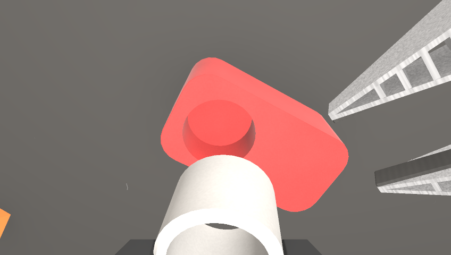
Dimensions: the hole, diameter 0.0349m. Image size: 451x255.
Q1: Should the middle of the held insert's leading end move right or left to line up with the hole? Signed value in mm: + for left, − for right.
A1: 3.0

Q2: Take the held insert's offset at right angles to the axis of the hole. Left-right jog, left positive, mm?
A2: 3.0 mm

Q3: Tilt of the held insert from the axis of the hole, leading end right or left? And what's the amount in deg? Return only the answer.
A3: right, 4 degrees

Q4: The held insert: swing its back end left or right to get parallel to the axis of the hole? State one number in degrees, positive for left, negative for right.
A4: -4

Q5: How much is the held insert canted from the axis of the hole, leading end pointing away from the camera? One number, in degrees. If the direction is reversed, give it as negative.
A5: 1

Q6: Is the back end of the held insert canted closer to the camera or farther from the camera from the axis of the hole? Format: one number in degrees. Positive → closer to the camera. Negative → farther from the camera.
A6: 1

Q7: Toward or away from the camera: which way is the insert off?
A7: Away from the camera

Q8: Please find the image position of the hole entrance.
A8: (219, 134)

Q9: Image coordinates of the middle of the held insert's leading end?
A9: (224, 198)

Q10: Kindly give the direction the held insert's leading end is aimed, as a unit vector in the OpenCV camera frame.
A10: [0.06, -0.39, 0.92]

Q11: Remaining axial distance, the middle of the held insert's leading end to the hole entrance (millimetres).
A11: 42.8 mm

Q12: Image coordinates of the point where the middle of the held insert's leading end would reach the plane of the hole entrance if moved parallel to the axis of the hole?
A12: (225, 142)

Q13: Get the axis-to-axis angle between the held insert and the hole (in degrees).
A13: 4 degrees
